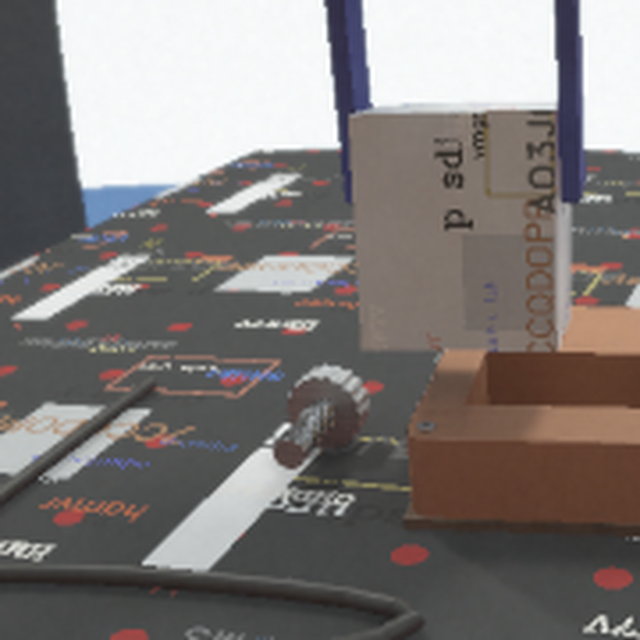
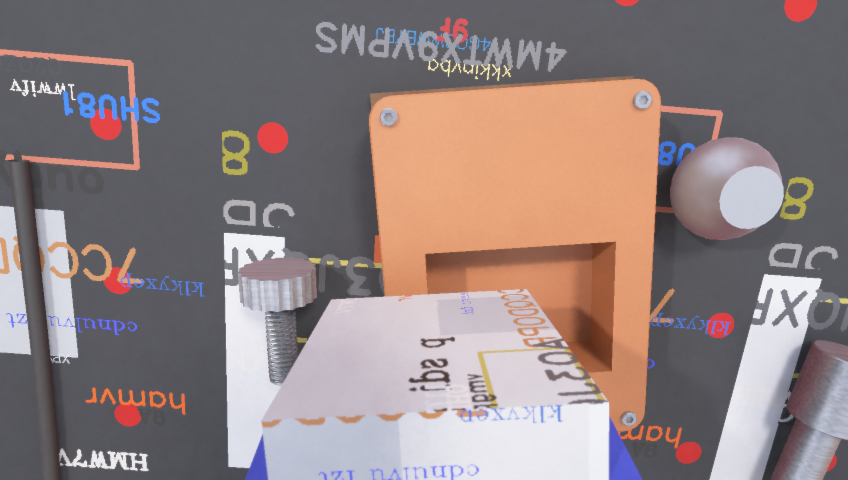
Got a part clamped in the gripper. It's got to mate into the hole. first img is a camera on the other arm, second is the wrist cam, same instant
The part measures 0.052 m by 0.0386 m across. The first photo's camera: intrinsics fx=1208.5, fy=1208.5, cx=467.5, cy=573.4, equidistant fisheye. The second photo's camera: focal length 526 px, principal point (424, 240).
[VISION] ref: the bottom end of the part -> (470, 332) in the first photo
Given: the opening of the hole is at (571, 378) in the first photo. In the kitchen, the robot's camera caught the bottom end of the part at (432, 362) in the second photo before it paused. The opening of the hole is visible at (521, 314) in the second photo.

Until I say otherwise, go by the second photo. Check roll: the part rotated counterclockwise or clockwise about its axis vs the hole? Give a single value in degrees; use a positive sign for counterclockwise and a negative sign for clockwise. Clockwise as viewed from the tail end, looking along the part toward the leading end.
-1
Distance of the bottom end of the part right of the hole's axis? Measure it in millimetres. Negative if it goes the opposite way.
-27.7
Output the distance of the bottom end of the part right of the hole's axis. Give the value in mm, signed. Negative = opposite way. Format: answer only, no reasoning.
-27.7
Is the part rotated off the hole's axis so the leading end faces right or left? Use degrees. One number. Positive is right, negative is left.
-1
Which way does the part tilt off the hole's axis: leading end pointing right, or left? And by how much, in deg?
1° left
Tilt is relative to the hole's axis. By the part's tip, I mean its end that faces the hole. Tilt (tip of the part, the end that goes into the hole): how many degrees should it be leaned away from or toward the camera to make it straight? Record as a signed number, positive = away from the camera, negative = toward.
-5°
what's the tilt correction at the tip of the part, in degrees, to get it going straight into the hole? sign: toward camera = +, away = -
+5°
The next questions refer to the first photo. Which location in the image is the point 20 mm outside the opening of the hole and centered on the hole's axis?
(570, 310)
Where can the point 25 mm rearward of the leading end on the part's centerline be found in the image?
(467, 243)
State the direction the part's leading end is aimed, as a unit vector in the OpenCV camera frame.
[0.03, 0.90, 0.44]
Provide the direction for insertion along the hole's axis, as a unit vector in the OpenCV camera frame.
[0.05, 0.86, 0.51]
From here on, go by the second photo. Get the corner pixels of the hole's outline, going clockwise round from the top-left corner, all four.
(424, 253), (616, 241), (611, 371), (433, 382)
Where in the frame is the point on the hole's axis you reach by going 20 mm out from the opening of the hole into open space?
(535, 345)
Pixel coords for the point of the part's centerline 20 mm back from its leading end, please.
(434, 397)
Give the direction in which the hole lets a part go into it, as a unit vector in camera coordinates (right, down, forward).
[-0.01, -0.26, 0.96]
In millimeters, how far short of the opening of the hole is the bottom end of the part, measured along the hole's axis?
15.4 mm
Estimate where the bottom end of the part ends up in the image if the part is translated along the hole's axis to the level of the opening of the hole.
(431, 337)
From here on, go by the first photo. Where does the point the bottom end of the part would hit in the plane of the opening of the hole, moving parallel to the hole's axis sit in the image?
(473, 383)
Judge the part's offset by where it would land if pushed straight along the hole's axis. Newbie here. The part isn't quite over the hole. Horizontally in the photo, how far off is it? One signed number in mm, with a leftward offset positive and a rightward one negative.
+27.7 mm
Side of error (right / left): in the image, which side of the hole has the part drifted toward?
Left
